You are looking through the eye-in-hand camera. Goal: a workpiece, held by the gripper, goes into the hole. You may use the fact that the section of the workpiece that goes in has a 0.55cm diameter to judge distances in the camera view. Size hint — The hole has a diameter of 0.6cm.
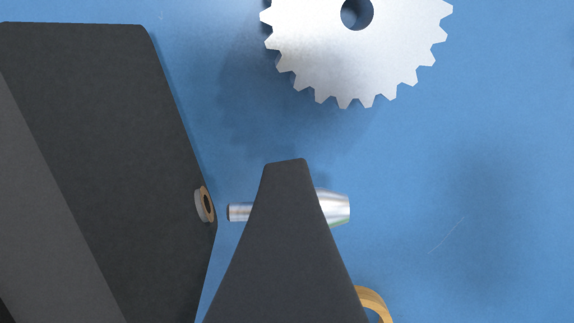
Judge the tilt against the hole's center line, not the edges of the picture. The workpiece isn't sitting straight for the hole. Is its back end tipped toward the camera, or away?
Away

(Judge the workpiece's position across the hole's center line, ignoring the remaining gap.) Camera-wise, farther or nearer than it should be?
Nearer

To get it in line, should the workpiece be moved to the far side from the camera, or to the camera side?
To the far side from the camera, 11 mm.

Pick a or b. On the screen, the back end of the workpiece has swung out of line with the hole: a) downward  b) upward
a

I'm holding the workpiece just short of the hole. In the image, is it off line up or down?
down
